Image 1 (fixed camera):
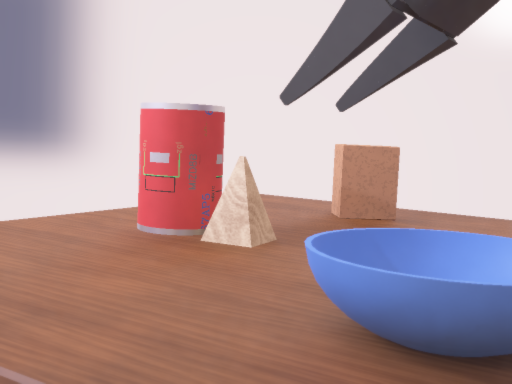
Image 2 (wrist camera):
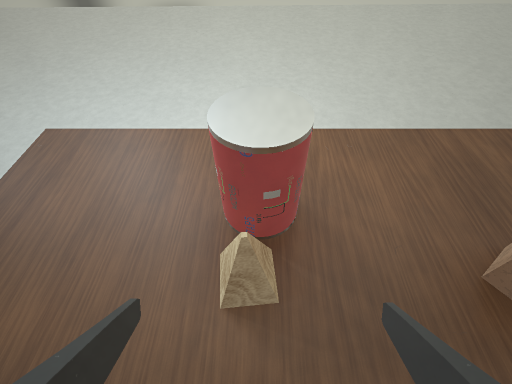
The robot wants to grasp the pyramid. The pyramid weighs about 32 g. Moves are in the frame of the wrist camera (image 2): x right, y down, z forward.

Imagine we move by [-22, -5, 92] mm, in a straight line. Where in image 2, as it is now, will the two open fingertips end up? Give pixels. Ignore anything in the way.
[167, 242] and [288, 244]

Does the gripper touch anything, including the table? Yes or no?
No

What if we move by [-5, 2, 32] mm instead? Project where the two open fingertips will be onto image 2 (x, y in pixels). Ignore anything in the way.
[160, 282] and [340, 285]

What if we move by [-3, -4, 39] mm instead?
[167, 266] and [337, 268]

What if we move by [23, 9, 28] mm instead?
[214, 300] and [401, 303]

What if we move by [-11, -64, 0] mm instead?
[110, 133] and [352, 134]

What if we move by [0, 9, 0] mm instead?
[140, 332] and [382, 336]

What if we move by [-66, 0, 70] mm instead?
[87, 257] and [224, 259]

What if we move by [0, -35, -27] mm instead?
[92, 219] and [434, 223]

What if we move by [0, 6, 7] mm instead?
[148, 313] and [373, 317]
